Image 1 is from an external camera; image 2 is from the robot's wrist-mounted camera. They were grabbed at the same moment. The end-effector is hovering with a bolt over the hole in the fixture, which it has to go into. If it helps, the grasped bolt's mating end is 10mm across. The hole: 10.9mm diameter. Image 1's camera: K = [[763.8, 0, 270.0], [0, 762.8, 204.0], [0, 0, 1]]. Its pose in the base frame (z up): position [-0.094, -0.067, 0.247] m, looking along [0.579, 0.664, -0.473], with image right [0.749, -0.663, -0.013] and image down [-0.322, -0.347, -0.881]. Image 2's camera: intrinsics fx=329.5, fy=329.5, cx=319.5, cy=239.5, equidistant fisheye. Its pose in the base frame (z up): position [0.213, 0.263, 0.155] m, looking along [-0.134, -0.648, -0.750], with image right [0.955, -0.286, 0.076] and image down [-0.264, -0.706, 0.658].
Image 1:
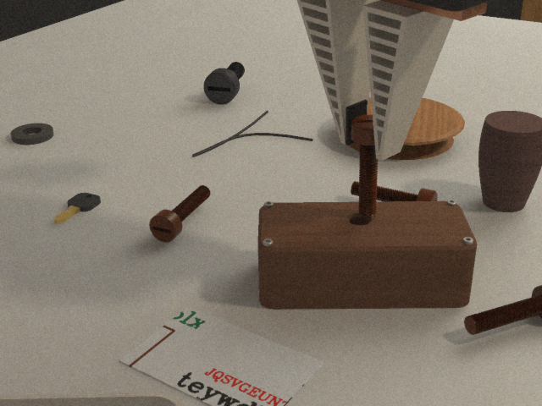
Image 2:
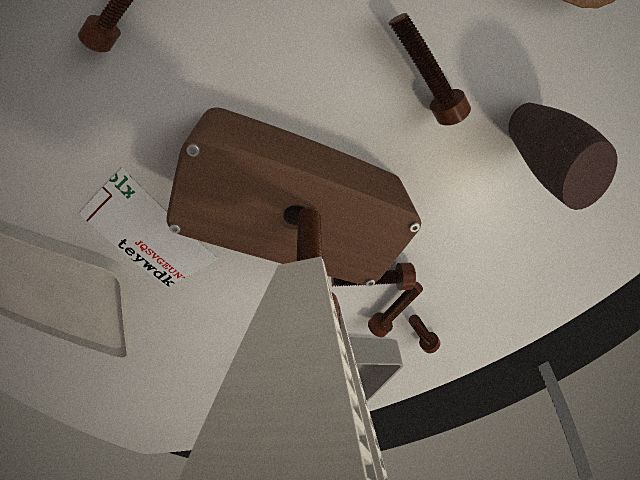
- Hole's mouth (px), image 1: (359, 219)
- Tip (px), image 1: (367, 212)
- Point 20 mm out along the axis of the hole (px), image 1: (360, 187)
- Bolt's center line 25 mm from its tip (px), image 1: (368, 173)
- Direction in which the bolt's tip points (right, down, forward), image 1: [0.04, 0.86, 0.51]
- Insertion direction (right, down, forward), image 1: [0.01, 0.88, 0.47]
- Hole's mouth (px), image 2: (295, 217)
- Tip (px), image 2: (309, 215)
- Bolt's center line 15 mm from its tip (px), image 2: (309, 239)
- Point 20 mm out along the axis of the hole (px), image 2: (296, 248)
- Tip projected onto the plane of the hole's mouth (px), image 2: (309, 213)
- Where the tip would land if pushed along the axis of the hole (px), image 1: (367, 215)
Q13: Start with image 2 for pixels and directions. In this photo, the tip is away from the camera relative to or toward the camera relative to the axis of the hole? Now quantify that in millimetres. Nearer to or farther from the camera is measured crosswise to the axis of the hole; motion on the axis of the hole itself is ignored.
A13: Toward, 1.7 mm
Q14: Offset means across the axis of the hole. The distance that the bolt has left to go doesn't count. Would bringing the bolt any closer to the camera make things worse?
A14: Yes
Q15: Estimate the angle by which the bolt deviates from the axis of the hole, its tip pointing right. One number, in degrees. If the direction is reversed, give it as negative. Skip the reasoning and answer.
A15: 3
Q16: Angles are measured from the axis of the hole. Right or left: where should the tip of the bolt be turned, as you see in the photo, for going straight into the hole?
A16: left
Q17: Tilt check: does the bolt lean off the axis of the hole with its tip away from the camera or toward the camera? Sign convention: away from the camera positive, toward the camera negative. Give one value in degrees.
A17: -2
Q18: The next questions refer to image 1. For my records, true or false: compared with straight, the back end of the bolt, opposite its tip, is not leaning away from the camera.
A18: True
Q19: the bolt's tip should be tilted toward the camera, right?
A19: yes
